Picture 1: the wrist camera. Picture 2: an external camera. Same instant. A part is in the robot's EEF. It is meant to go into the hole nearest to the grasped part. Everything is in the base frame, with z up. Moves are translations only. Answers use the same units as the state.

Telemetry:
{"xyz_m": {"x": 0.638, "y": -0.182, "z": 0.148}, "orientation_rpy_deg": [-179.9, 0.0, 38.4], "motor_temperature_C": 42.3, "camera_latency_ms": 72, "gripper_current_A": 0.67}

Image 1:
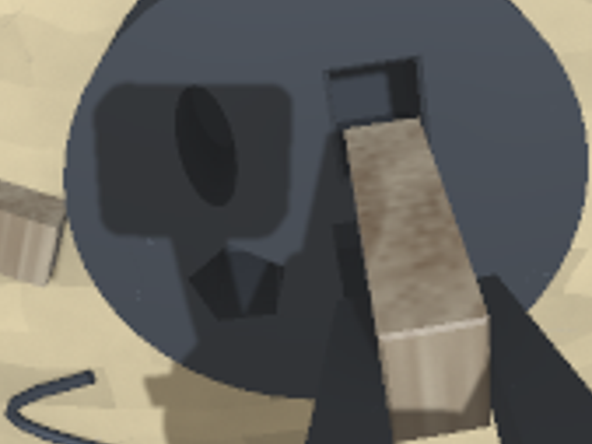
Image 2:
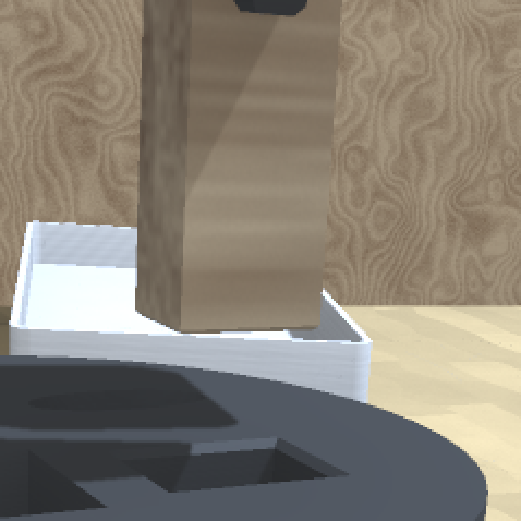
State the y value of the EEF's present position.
-0.182
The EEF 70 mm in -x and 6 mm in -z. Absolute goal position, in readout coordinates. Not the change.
{"x": 0.568, "y": -0.182, "z": 0.142}
